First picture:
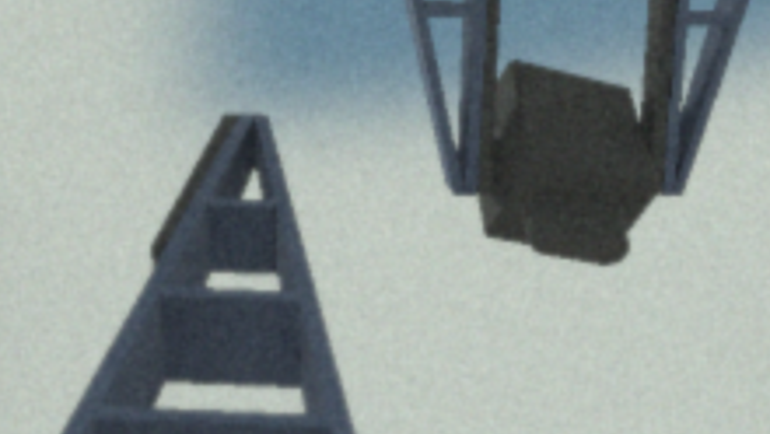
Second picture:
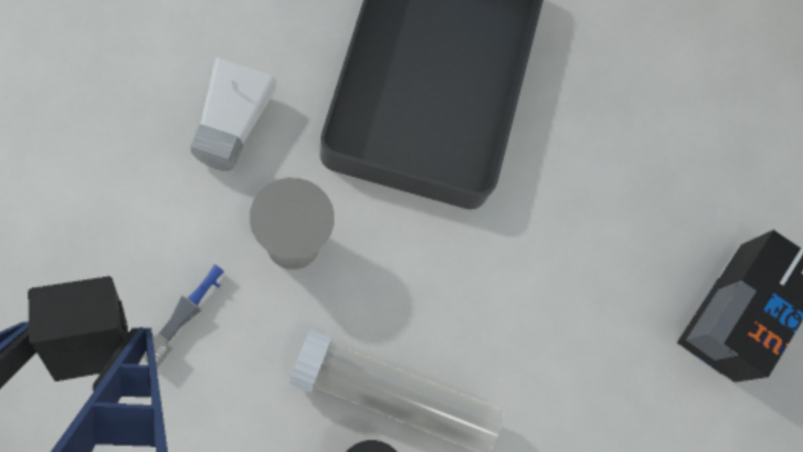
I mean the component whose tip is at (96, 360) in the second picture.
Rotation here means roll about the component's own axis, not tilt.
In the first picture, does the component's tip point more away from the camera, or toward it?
toward

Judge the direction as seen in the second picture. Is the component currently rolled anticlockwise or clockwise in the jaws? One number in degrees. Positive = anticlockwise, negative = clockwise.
16

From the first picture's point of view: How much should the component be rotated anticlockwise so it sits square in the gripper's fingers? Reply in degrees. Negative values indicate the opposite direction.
16
